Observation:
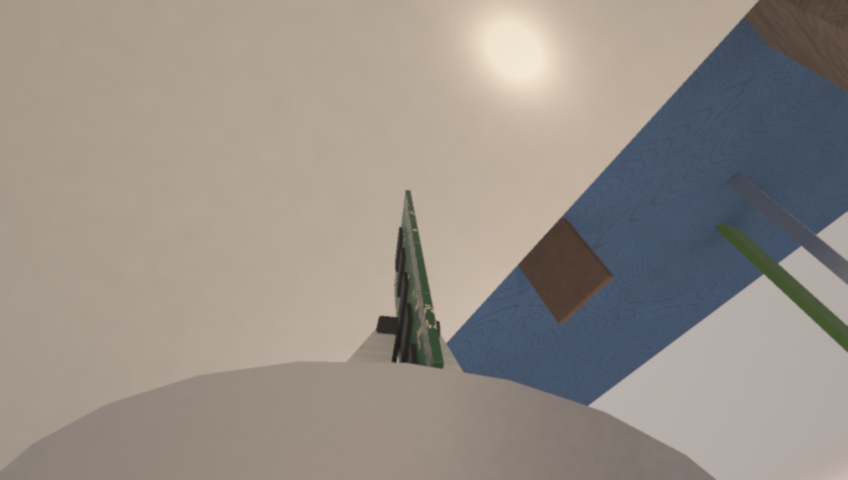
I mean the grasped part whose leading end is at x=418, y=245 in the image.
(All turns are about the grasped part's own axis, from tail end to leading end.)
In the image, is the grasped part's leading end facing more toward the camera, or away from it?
toward
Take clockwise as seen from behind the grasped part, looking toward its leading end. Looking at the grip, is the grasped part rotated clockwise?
yes
